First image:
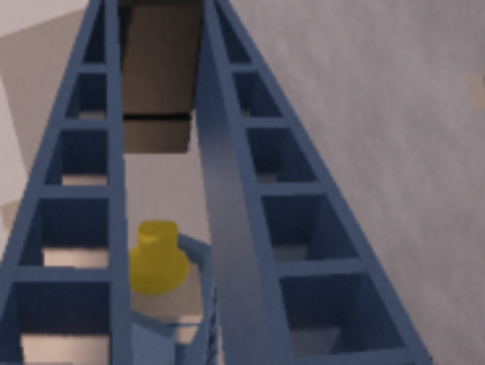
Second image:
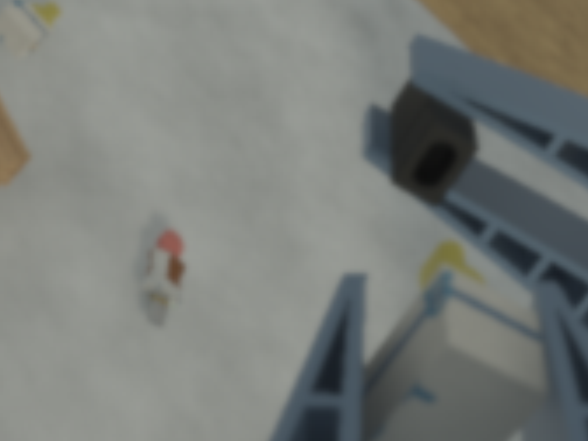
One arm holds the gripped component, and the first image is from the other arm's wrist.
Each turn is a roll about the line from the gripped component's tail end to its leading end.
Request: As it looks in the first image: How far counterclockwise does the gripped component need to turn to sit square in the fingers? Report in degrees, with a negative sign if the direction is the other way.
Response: -29
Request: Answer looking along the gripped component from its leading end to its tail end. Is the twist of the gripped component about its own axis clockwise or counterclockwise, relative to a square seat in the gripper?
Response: counterclockwise
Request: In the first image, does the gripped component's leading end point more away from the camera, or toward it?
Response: toward
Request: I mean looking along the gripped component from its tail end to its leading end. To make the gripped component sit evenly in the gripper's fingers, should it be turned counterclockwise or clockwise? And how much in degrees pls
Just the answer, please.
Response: 29° counterclockwise
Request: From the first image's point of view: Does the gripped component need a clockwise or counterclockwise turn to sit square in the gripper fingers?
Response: clockwise
